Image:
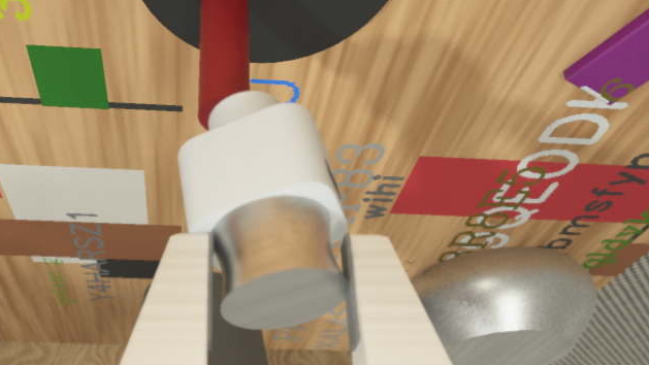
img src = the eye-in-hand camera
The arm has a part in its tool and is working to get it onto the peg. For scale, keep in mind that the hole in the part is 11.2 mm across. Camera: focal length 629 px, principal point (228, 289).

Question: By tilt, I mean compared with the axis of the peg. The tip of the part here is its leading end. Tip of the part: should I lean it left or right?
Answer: Right.

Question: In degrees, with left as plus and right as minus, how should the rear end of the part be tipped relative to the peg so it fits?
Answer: +8°

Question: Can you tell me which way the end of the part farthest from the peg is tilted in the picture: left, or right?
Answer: Right

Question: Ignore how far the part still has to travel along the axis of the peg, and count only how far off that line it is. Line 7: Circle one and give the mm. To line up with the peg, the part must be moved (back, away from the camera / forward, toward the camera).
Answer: Back, away from the camera, 4.5 mm

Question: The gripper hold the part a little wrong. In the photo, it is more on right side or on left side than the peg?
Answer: Right side
